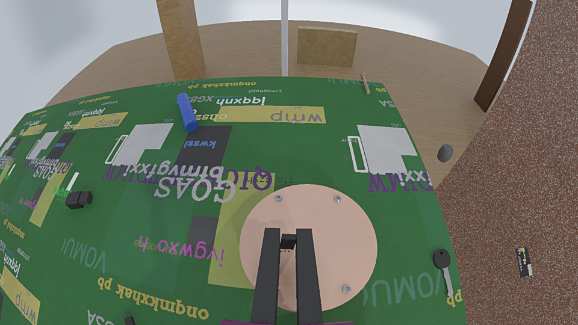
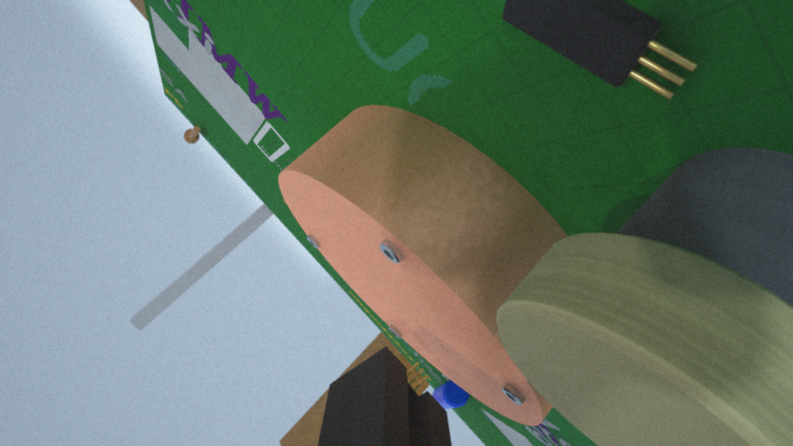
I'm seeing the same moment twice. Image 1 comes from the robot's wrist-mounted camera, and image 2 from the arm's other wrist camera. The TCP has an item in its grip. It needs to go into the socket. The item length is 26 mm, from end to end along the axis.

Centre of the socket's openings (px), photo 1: [285, 251]
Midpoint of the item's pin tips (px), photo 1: [286, 249]
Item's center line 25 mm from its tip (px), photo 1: [289, 237]
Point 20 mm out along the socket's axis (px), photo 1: [285, 241]
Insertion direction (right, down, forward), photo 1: [-0.01, 0.66, 0.75]
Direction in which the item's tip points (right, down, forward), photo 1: [-0.09, 0.65, 0.76]
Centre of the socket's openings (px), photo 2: [442, 345]
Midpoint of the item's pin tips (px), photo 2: [423, 369]
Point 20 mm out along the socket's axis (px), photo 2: [397, 397]
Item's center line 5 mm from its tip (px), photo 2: [411, 381]
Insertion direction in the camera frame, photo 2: [0.68, -0.67, 0.29]
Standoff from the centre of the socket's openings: 9.3 mm
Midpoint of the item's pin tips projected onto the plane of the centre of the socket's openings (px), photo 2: [443, 345]
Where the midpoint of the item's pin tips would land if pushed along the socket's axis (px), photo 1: [286, 253]
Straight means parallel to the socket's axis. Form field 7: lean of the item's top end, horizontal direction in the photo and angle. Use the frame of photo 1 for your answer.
Right, 4°
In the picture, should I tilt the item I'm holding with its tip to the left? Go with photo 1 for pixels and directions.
No
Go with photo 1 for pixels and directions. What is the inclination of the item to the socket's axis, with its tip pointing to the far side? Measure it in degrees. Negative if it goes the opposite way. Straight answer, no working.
0
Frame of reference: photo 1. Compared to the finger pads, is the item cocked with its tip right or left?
Left
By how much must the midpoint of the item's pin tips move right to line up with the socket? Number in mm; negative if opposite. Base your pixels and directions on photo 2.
-0.4
